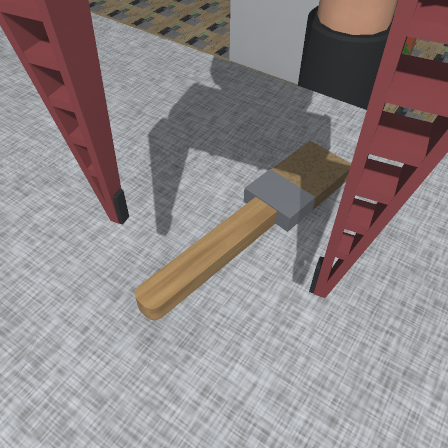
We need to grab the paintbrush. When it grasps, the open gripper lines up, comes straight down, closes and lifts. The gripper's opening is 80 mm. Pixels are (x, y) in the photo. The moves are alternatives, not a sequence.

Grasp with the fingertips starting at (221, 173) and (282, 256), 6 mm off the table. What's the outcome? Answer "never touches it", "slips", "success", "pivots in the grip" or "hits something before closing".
success

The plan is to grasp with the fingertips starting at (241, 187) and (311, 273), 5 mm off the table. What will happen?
It's held firmly, and lifts cleanly.

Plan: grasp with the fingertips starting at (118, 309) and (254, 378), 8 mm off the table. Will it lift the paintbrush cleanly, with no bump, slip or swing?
No.

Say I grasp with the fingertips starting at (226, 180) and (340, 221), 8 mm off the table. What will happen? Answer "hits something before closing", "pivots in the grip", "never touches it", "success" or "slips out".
success

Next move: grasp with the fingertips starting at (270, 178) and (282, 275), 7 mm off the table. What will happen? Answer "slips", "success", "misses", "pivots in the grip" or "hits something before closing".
hits something before closing

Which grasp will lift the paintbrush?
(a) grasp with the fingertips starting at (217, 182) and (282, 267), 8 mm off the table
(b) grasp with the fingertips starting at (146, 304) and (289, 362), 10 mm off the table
(a)
